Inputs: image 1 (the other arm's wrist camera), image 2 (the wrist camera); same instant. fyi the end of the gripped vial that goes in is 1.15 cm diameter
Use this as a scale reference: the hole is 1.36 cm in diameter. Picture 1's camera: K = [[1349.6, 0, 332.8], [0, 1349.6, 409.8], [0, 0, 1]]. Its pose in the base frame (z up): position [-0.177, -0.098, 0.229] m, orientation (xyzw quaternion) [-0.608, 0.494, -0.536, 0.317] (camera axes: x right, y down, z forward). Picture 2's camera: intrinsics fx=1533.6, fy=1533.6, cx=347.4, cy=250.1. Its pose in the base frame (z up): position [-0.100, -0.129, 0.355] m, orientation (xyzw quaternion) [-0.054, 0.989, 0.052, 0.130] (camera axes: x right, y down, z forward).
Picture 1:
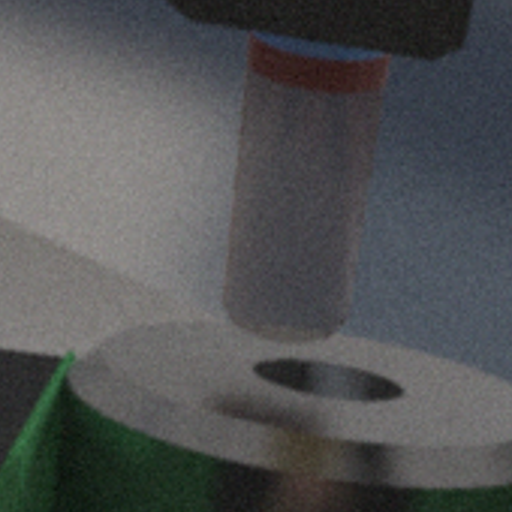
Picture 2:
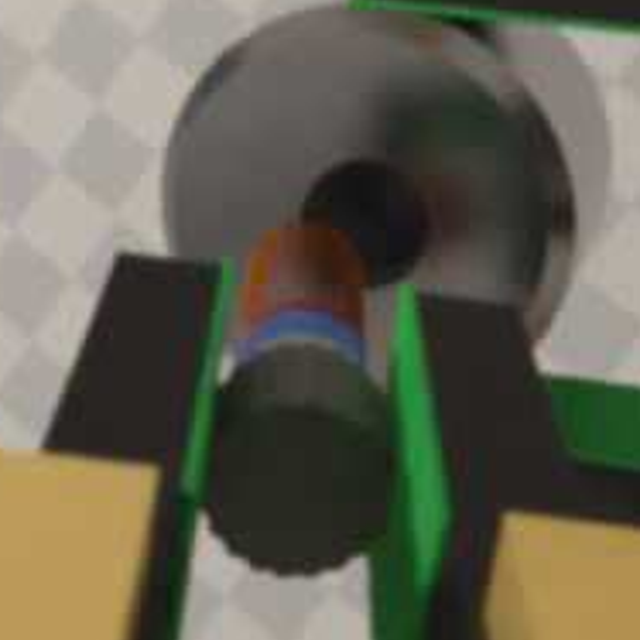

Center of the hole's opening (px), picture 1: (328, 379)
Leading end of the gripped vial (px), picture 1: (284, 314)
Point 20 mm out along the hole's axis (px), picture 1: (365, 152)
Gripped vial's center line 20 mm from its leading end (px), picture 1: (312, 103)
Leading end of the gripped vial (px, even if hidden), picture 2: (304, 272)
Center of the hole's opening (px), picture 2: (364, 224)
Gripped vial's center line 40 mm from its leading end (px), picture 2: (298, 449)
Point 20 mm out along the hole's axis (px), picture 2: (305, 281)
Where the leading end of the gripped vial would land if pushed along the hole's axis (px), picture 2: (317, 260)
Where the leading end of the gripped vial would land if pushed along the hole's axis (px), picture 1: (277, 359)
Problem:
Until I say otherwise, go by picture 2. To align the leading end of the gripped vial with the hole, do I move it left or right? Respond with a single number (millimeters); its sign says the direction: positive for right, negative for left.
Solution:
5.1
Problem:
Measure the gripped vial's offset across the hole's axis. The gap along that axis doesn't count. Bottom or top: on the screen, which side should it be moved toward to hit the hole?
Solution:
top
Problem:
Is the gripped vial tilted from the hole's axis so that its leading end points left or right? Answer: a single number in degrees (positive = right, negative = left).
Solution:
-17
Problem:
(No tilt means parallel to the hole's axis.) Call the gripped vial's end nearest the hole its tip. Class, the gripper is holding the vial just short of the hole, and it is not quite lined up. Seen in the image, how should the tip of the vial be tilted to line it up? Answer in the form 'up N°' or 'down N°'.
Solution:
down 3°
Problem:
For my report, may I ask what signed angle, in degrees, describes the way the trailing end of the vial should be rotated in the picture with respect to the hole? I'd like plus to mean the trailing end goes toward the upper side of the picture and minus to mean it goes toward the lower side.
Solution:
+3°
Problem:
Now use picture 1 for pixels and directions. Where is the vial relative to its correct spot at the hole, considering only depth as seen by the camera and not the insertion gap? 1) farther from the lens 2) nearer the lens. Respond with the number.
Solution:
1
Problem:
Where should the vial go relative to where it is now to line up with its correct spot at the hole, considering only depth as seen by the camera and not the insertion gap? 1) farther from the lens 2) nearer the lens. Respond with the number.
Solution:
2
